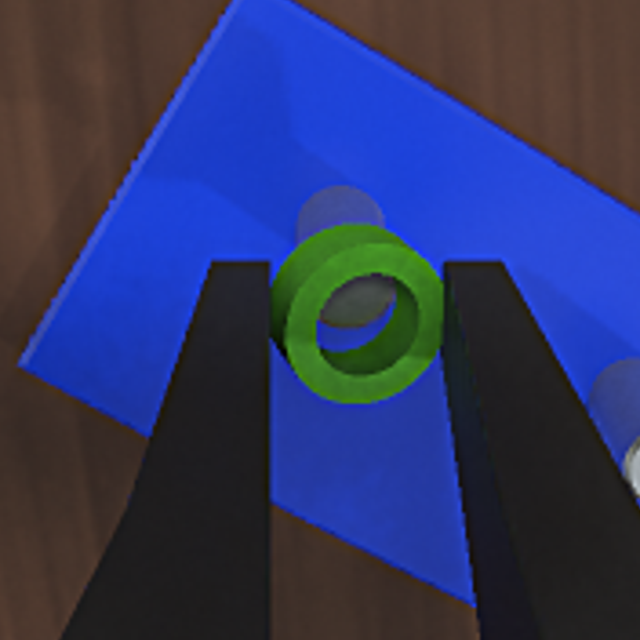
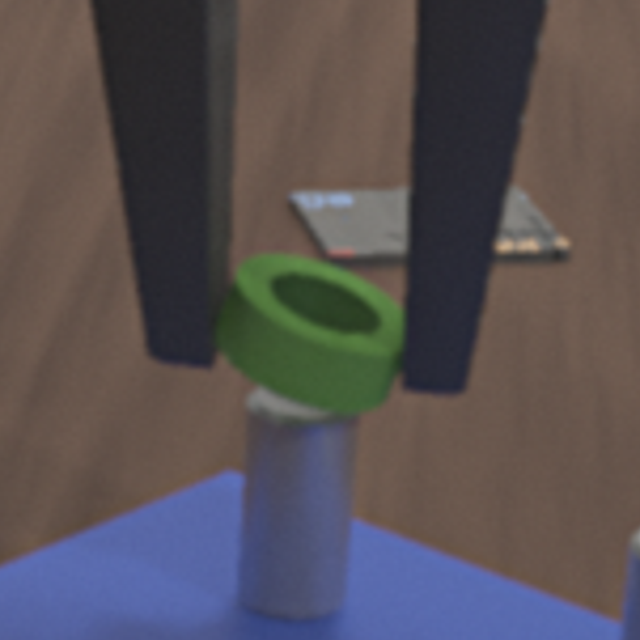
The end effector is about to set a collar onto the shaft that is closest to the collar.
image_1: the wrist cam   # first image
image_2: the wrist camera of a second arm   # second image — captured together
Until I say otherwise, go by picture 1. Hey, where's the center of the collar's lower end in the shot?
[346, 301]
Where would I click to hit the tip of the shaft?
[348, 285]
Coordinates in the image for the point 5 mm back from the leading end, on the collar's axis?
[362, 319]
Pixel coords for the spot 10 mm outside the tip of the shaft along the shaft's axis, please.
[353, 318]
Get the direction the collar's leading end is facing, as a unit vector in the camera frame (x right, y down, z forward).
[-0.32, -0.32, 0.89]
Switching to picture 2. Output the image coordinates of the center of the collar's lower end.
[301, 364]
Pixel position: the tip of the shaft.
[304, 397]
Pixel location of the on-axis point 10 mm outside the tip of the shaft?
[310, 300]
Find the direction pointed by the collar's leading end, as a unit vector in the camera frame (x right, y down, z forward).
[-0.33, 0.83, 0.46]
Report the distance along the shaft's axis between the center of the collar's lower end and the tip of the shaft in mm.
3.6 mm
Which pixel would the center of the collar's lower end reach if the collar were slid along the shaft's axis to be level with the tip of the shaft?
[298, 399]
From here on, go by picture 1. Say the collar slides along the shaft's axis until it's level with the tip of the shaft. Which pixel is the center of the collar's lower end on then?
[344, 290]
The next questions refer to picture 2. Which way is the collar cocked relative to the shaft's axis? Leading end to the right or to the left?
Left
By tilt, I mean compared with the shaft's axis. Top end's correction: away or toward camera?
away
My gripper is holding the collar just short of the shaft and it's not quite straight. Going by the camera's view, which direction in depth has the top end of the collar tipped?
Toward the camera
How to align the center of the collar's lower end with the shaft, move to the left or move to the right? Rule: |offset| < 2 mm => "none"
none
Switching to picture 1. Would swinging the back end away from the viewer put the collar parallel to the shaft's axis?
No
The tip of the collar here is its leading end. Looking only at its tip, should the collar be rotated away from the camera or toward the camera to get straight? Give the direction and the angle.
Away from the camera, 4°
